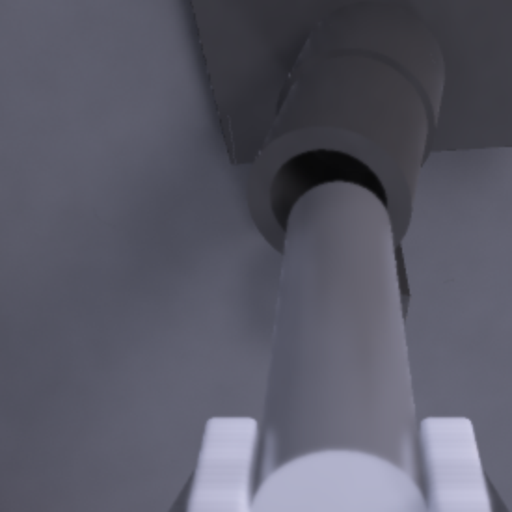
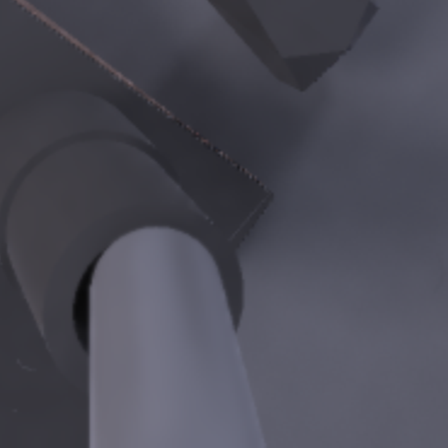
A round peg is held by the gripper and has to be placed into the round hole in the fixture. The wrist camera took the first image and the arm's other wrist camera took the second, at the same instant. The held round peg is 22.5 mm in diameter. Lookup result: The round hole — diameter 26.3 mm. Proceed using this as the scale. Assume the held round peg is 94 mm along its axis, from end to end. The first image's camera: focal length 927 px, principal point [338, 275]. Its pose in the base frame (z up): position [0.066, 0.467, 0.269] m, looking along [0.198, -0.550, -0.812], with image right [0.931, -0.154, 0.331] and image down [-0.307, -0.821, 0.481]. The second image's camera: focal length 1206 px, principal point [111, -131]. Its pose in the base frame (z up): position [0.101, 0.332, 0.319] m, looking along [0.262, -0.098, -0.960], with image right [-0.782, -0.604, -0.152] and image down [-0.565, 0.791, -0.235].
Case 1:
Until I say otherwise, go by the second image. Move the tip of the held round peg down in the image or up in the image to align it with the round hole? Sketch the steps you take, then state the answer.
Tip at [156, 290], round hole at [145, 304]
Gap along the axis ≈ 5.3 mm
Pushed straight in, it lands at [147, 278]
Its miss has a component of 26.2 px up in the image
Scale that way ≈ 5.49 px/mm
Offset = 26.2 / 5.49 = 4.8 mm
Final answer: Down
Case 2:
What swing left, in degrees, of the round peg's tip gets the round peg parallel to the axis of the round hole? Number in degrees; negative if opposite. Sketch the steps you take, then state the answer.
Tip at [156, 290]
30 mm back along its center line: [167, 374]
If it were straight, that would be at [213, 372]
The difference has a component of 44.9 px left
At about 6.51 px/mm, that's 44.9 / 6.51 = 6.9 mm
Its rear end leans asin(6.9 / 30) = 13° that way, so its tip points right
Final answer: 13
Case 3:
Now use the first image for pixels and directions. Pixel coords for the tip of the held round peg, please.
[338, 230]
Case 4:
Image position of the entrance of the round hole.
[328, 202]
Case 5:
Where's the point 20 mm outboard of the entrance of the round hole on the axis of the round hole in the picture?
[311, 252]
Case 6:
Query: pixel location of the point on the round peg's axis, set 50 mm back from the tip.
[338, 346]
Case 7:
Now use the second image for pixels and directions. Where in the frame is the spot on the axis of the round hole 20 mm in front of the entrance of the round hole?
[179, 356]
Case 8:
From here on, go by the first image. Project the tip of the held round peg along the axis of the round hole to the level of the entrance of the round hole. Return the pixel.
[342, 217]
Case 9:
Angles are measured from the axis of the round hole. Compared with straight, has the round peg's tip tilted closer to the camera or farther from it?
Farther from the camera.
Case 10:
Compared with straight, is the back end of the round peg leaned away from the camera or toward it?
Toward the camera
